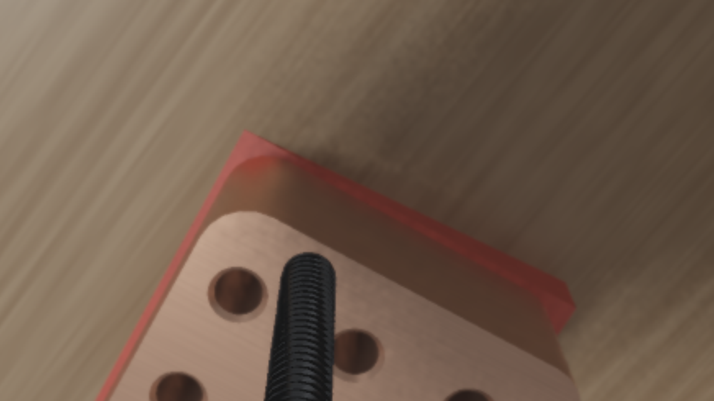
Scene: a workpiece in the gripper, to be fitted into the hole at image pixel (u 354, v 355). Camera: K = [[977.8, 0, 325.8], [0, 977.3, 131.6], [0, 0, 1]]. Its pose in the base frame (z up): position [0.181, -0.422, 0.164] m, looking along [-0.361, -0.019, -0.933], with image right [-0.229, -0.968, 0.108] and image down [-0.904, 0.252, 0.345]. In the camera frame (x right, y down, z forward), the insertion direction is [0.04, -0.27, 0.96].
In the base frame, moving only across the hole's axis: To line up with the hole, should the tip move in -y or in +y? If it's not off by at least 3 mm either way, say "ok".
ok
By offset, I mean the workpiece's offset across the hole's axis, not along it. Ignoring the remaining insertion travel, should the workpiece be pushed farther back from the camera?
Yes.
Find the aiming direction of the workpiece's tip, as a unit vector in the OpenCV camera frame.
[0.02, -0.33, 0.94]
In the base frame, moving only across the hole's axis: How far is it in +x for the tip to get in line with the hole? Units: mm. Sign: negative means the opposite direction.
-27.7
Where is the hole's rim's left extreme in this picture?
(330,353)
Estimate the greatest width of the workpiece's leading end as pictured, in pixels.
54
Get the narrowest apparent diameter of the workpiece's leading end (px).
48
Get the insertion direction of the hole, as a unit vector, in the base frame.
[-0.11, -0.12, -0.99]
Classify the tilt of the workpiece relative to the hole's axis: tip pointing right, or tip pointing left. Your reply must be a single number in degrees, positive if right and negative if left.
-1
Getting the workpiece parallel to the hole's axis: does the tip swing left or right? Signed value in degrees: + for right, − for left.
1
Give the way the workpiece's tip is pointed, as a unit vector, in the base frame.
[-0.05, -0.12, -0.99]
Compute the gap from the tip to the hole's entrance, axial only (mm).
26.9
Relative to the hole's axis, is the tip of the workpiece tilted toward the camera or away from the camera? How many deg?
3 degrees toward
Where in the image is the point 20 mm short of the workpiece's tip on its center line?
(302,351)
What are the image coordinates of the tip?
(308,275)
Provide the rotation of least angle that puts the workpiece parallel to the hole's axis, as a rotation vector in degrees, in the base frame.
[0, 4, 0]
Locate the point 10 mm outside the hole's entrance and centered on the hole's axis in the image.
(353,385)
